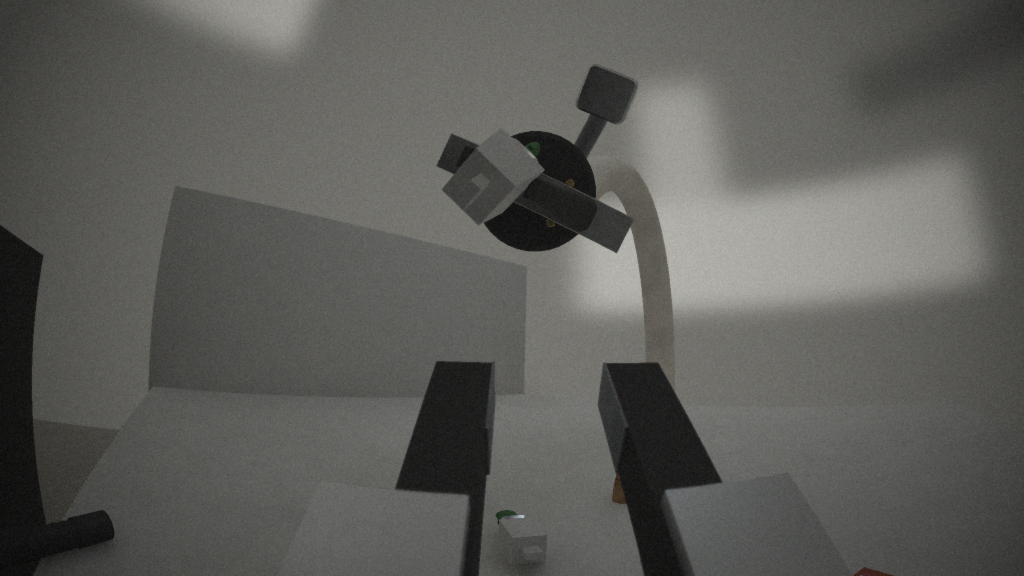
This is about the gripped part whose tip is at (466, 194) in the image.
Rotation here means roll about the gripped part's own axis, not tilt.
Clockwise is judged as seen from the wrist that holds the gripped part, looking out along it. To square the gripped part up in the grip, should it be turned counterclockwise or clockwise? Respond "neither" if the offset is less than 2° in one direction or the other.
Clockwise
